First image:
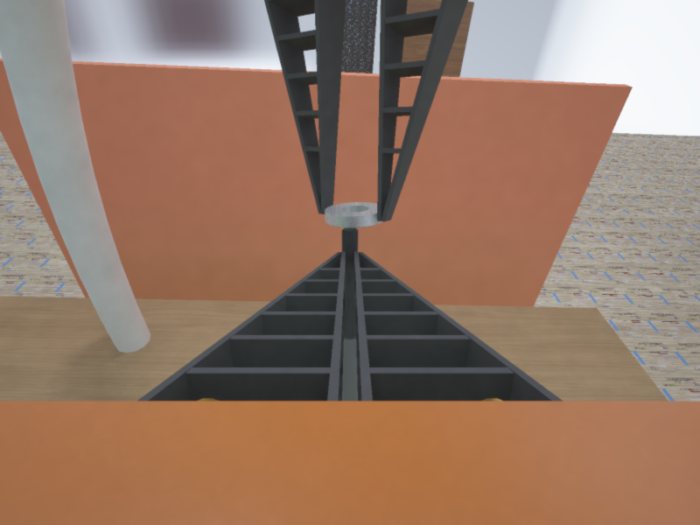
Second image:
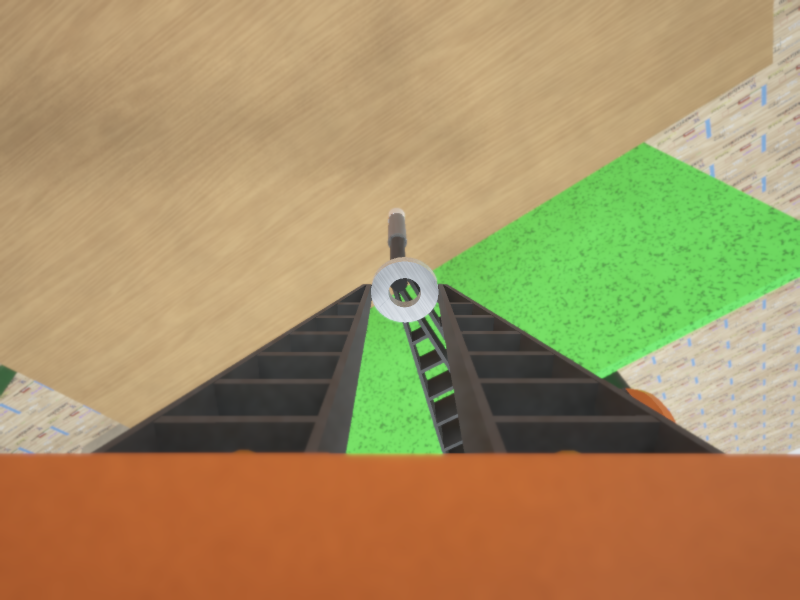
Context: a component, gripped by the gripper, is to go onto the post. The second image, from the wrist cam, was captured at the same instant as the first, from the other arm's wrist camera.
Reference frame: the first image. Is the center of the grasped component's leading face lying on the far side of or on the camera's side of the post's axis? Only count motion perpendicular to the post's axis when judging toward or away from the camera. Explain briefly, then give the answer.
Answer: The first image: leading end at (355, 219), post at (350, 229)
The second image: leading end at (404, 287), post at (398, 284)
Let g be the gap along the axis, d the offset away from the first image's camera, and s the offset to the right in the first image
s ≈ 2.0 mm
In the first image it looks 3.7 mm out along the axis: 0.96 g + 0.28 d = 3.7
In the second image it looks 1.3 mm out along the axis: 0.39 g - 0.8 d - 0.45 s = 1.3
Solving: g = 4.1 mm, d = -0.8 mm
Answer: Camera's side
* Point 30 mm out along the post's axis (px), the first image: (350, 152)
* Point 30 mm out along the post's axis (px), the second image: (400, 322)
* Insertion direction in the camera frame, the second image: [-0.02, -0.43, 0.90]
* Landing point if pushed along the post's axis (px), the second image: (404, 283)
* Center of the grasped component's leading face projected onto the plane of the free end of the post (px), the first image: (354, 229)
